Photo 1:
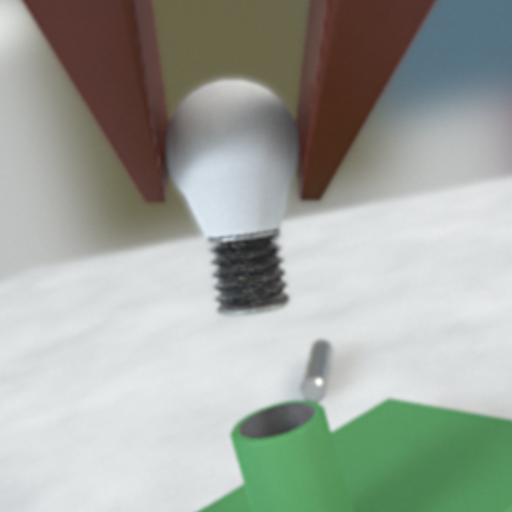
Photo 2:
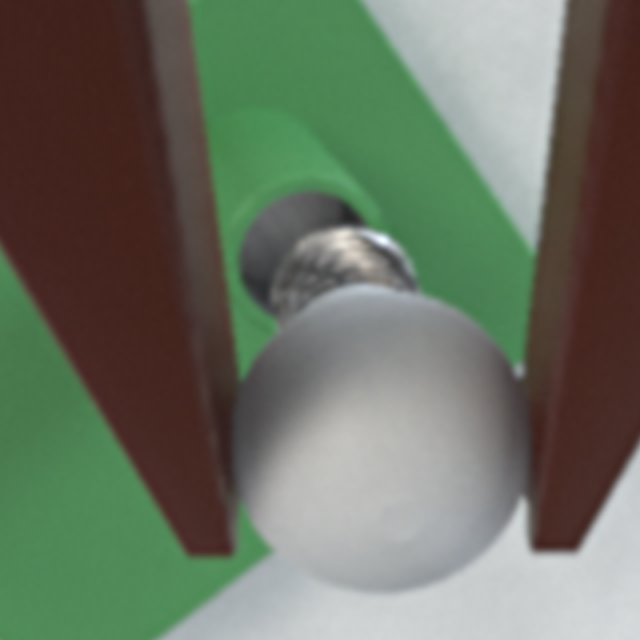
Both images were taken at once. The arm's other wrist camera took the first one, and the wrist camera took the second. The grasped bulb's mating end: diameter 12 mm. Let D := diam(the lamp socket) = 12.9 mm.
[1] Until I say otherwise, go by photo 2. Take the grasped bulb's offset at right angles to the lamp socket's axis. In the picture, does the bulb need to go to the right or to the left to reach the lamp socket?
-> It needs to go to the right.
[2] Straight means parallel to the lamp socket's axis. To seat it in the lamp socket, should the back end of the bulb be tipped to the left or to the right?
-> right
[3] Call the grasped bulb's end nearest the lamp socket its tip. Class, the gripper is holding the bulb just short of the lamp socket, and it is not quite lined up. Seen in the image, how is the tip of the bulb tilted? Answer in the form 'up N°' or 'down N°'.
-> up 4°
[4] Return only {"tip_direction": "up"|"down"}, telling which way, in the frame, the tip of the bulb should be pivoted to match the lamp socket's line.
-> {"tip_direction": "down"}
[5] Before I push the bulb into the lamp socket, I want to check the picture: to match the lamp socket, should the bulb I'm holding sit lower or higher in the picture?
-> lower
